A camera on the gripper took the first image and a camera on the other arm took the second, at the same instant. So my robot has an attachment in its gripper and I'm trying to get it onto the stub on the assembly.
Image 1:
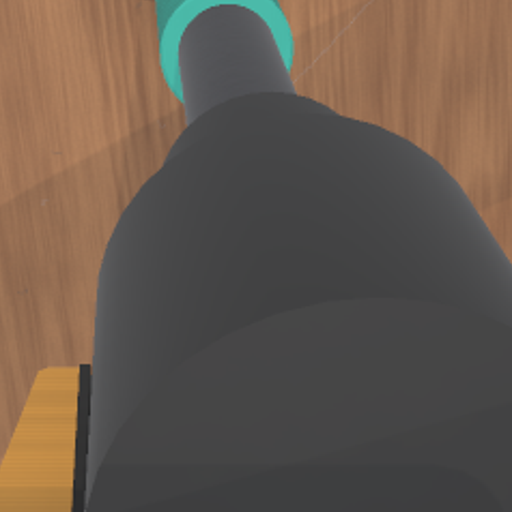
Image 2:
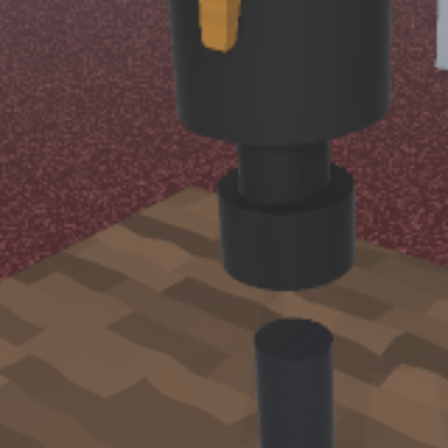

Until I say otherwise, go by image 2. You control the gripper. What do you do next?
It's lined up and straight, so slide it straight on.
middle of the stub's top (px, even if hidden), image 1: (254, 157)
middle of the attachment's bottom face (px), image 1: (266, 200)
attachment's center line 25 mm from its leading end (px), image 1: (286, 275)
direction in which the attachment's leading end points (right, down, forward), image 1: [0.00, -0.45, 0.89]
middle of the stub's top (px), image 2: (293, 338)
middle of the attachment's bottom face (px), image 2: (287, 258)
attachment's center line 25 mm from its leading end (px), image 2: (283, 147)
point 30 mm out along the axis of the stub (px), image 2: (288, 214)
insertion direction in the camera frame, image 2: [0.08, 0.89, 0.44]
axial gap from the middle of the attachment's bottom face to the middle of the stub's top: 0.020 m
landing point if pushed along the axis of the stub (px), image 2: (290, 338)
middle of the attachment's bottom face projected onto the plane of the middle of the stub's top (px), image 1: (253, 153)
